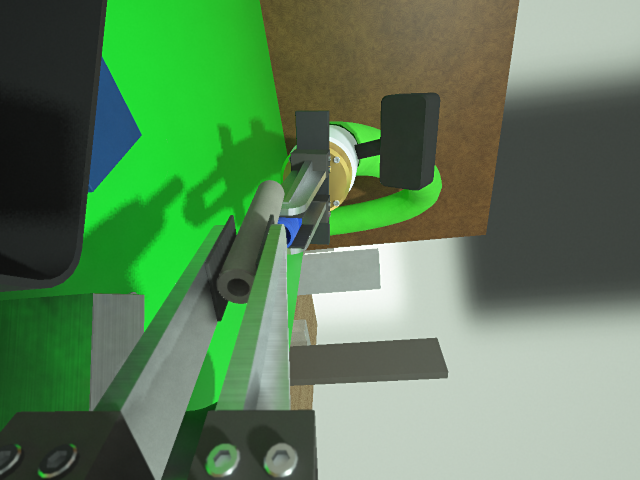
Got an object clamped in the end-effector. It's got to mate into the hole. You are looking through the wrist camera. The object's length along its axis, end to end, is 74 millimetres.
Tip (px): [270, 193]
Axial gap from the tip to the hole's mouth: 2 mm
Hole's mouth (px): [277, 235]

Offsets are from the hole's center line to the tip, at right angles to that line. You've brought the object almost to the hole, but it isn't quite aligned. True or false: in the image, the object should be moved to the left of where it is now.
False

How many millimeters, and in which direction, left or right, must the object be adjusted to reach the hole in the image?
2 mm, right
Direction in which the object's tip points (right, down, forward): [0.01, -0.51, 0.86]
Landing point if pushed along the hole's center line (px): [271, 191]

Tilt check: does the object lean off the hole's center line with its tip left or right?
Left

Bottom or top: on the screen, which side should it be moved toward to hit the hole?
bottom

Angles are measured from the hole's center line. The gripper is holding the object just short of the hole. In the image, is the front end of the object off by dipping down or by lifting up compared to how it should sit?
up

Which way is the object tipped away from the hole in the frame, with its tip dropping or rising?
rising
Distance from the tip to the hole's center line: 23 mm
